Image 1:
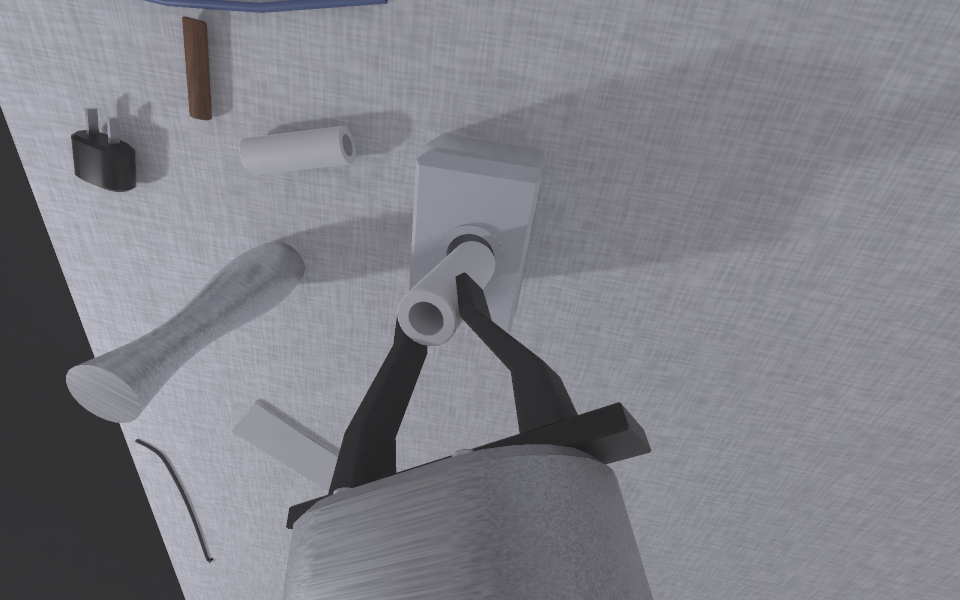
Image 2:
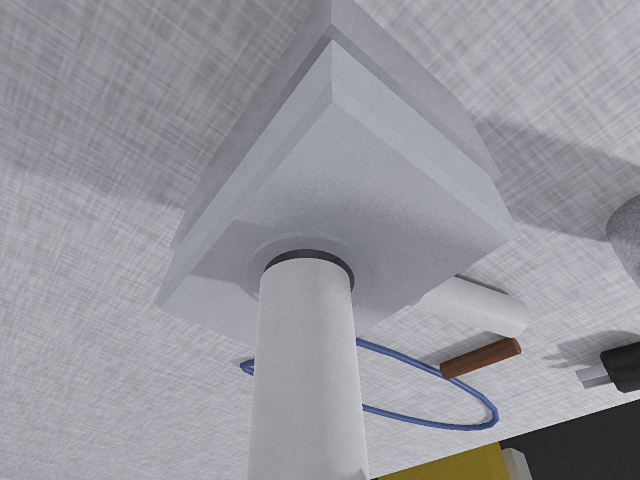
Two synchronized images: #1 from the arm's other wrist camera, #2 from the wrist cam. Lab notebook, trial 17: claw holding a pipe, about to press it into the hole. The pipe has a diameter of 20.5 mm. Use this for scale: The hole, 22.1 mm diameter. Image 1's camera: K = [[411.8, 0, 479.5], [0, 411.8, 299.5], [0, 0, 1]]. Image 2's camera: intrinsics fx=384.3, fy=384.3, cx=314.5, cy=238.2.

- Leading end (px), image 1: (473, 263)
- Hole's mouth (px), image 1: (470, 257)
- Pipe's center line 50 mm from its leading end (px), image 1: (436, 306)
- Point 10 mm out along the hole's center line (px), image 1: (467, 265)
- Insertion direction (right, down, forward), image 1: [0.11, -0.47, 0.88]
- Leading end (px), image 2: (305, 284)
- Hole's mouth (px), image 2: (308, 281)
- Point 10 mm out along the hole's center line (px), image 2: (306, 316)
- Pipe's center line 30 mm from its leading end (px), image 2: (307, 425)
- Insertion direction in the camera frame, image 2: [0.04, -0.68, 0.73]
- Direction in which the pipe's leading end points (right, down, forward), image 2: [-0.03, -0.78, 0.63]
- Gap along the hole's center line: 2.8 mm
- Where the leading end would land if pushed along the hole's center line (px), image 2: (305, 275)
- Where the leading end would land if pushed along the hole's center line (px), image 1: (473, 260)

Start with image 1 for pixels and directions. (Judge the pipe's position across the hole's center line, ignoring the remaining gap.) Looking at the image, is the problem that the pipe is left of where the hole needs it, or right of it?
It's right of it.

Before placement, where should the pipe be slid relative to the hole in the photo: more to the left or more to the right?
It should be slid more to the left.

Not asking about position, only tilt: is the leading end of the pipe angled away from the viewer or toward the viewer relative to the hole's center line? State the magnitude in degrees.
Away, 3 degrees

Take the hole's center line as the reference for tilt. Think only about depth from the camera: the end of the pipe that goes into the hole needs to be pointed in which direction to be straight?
Toward the camera

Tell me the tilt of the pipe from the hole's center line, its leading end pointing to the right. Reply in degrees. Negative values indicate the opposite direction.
9

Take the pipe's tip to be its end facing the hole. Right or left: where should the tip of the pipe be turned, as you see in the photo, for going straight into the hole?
left

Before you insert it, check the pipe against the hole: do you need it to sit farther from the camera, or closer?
Closer

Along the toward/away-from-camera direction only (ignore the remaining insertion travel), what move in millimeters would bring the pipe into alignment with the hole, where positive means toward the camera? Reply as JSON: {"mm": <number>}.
{"mm": 1.2}

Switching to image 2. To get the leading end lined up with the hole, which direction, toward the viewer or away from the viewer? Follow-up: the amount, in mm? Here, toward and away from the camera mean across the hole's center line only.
Away, 2.4 mm

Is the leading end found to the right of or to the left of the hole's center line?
Left

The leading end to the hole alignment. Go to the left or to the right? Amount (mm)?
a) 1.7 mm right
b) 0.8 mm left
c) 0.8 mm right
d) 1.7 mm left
c

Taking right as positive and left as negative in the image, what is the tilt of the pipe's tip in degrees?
-4°

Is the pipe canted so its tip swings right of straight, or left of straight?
Left
